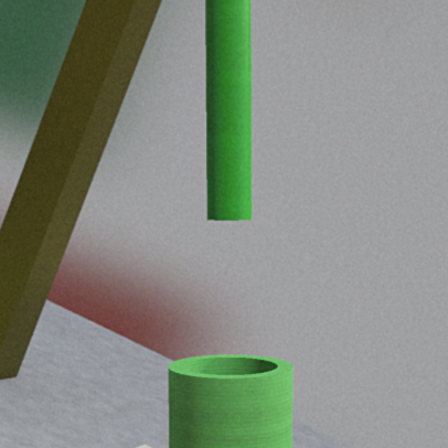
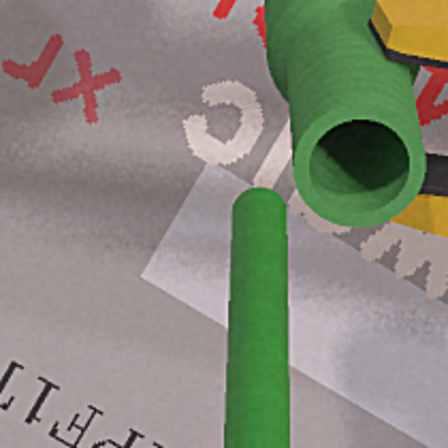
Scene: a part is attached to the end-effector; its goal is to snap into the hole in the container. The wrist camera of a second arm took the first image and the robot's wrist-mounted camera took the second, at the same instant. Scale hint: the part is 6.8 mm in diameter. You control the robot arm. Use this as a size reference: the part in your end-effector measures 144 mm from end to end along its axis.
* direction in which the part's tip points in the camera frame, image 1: [0.01, 0.99, 0.11]
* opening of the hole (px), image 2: (359, 166)

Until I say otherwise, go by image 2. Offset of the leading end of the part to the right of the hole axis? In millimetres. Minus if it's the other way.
-13.1
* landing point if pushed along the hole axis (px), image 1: (229, 348)
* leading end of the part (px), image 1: (229, 219)

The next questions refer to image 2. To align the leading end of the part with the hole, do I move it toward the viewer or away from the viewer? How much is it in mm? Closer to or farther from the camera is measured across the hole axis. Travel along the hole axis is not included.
away, 4.1 mm

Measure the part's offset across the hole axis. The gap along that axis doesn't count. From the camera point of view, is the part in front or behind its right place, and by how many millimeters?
In front, 4.1 mm
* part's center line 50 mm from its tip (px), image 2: (257, 424)

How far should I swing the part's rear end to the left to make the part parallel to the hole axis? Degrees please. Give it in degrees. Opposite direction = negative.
-1
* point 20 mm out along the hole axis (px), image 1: (230, 223)
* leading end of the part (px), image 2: (259, 212)
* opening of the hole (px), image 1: (230, 365)
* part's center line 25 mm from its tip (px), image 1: (228, 51)
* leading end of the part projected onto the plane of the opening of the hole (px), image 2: (257, 146)
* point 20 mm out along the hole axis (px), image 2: (367, 234)

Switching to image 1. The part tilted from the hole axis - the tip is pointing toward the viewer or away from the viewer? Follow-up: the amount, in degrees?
toward, 1°
